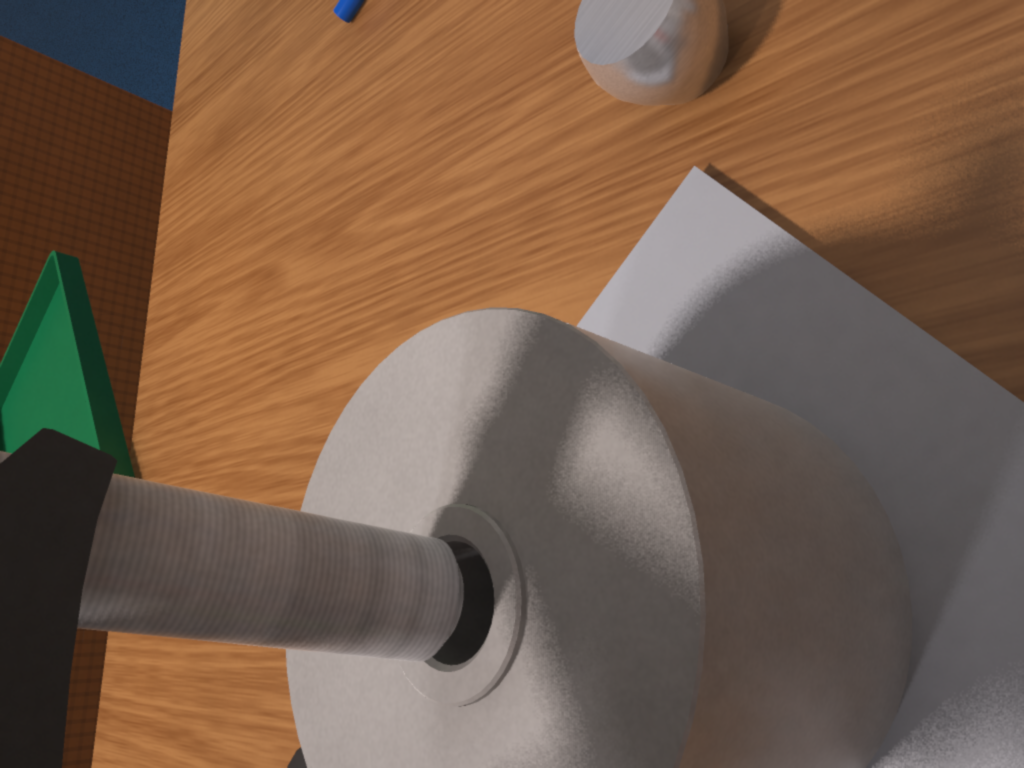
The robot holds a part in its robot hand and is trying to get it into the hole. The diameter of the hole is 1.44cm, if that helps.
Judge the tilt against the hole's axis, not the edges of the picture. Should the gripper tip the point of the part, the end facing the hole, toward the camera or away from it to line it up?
Away from it
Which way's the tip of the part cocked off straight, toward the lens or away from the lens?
Toward
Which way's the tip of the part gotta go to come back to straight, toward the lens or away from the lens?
Away
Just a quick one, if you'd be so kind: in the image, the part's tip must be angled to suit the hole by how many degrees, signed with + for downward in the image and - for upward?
-6°
